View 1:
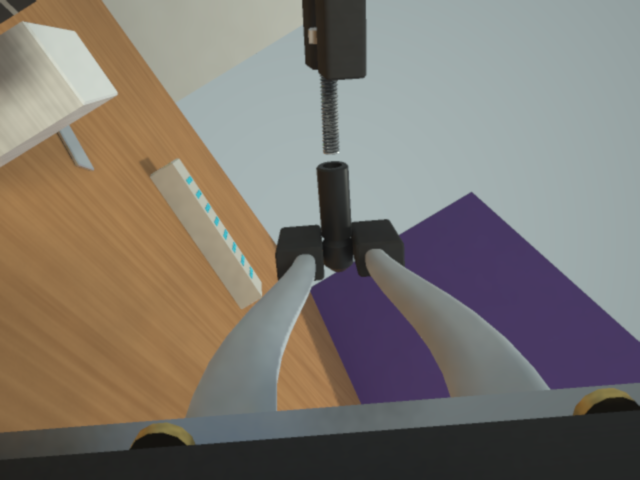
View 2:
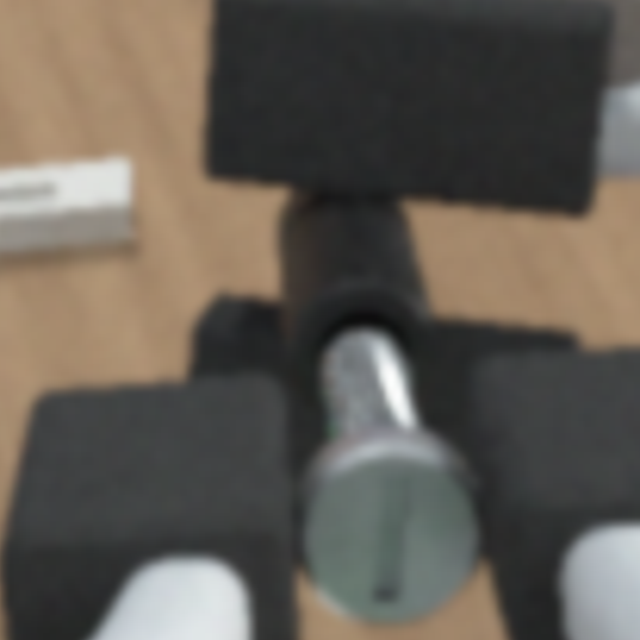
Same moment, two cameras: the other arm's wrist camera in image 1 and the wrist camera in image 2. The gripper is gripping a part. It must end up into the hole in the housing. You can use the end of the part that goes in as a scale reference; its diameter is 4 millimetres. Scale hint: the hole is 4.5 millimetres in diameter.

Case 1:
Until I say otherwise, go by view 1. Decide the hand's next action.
It's lined up and straight, so push it straight in.
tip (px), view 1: (331, 152)
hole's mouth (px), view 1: (332, 165)
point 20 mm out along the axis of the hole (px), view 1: (326, 74)
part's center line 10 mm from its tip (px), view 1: (329, 107)
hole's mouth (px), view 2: (364, 355)
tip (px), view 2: (363, 372)
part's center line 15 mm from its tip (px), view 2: (378, 459)
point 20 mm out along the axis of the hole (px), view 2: (386, 485)
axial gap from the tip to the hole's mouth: 0.0029 m
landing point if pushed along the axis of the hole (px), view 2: (360, 355)
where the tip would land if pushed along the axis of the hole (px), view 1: (332, 165)
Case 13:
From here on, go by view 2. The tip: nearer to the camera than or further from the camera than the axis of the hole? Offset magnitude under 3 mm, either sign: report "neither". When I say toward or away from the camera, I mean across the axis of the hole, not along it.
neither
